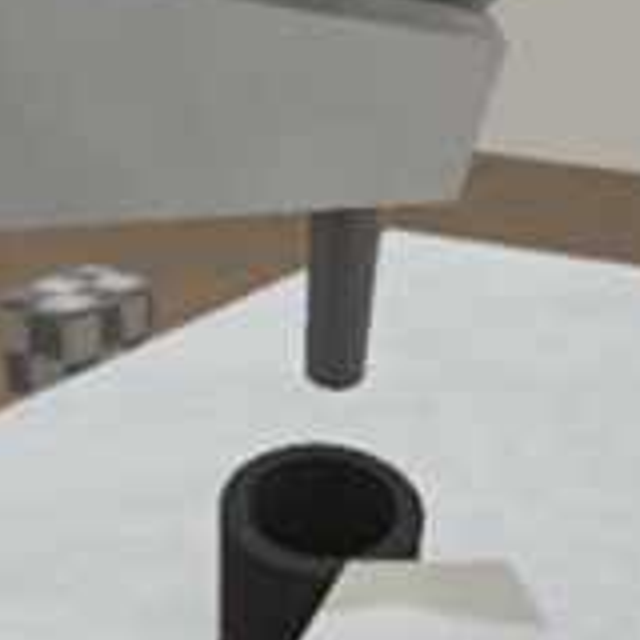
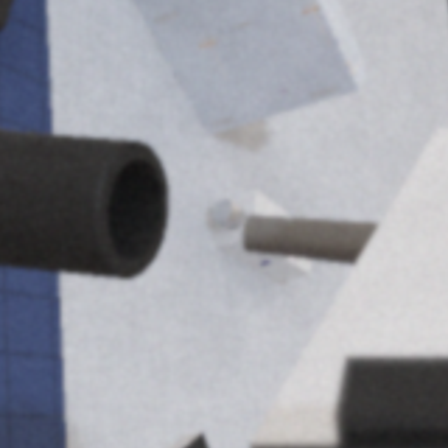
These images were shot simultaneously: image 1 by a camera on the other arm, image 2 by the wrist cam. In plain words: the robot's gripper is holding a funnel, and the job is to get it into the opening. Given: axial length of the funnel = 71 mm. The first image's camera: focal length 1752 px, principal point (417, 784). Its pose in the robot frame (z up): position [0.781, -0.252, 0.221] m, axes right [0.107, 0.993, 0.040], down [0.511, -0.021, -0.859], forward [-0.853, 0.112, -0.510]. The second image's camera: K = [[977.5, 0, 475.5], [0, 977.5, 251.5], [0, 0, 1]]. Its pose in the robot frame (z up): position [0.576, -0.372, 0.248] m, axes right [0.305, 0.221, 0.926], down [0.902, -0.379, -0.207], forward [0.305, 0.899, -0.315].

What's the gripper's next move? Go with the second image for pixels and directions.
It's lined up and straight, so guide it straight in.
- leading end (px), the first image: (334, 372)
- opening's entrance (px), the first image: (322, 506)
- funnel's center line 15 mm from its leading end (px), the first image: (343, 239)
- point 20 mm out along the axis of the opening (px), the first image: (333, 353)
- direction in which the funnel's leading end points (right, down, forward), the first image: [-0.09, 0.65, 0.76]
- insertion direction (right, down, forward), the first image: [-0.09, 0.65, 0.76]
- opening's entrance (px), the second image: (136, 210)
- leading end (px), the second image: (250, 233)
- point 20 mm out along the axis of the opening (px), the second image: (253, 221)
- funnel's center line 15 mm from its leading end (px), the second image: (340, 241)
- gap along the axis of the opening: 19 mm
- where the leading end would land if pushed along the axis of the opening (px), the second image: (138, 223)
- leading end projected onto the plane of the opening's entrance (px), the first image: (324, 519)
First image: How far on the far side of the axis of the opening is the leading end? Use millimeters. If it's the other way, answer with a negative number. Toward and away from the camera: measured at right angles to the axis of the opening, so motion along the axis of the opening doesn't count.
-2
